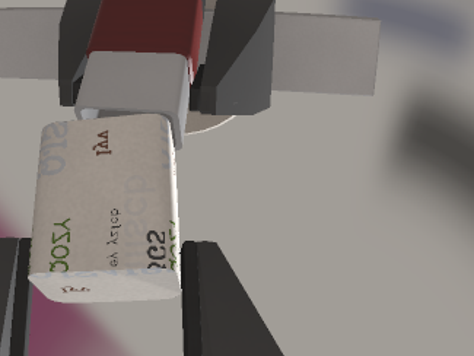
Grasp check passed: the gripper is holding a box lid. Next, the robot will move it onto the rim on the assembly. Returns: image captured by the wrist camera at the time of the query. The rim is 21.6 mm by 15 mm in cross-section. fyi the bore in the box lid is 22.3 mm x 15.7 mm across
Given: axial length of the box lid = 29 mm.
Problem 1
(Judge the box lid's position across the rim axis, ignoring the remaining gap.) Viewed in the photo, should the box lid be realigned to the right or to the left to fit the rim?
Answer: Right
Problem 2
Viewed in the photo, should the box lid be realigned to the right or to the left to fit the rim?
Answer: Right
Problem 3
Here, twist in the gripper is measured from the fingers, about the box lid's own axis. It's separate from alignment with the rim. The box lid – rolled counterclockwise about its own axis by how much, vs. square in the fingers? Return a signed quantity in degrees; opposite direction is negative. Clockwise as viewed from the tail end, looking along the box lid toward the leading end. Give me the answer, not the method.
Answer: 11
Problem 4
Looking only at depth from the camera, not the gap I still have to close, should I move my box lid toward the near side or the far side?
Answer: Toward the far side.
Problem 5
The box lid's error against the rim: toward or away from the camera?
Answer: Toward
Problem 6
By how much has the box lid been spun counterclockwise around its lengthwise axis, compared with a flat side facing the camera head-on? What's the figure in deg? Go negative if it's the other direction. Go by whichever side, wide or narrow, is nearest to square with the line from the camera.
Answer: 11
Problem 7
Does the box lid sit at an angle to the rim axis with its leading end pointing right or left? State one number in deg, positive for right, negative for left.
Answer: -10
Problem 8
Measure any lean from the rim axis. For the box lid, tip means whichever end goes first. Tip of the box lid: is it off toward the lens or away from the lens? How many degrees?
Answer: Away from the lens, 4°
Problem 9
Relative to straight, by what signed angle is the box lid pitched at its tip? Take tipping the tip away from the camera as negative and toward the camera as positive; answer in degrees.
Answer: -4°
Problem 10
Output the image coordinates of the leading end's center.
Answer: (110, 142)
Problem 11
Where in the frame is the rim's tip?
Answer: (129, 129)
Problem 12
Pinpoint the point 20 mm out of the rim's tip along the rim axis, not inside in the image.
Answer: (110, 216)
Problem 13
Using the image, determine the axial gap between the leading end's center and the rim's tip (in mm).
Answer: 6.5
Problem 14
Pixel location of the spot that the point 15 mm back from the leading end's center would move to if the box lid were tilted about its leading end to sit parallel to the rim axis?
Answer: (94, 212)
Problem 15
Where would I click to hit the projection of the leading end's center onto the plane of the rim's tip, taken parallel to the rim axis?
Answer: (116, 115)
